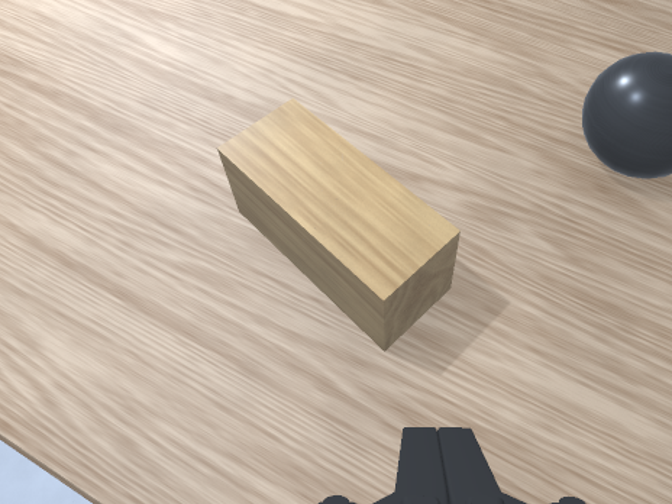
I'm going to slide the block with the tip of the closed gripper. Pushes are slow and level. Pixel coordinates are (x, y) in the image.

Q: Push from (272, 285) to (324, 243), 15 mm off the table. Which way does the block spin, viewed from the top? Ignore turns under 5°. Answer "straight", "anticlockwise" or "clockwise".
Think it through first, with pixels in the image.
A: In the image, it goes mostly right.
The center of mass is at (337, 220). Projected to the push's height, it's at (338, 233).
The push's line passes through the center of mass.
Pushing right, through the center of mass, slides it with almost no turn.
Answer: straight
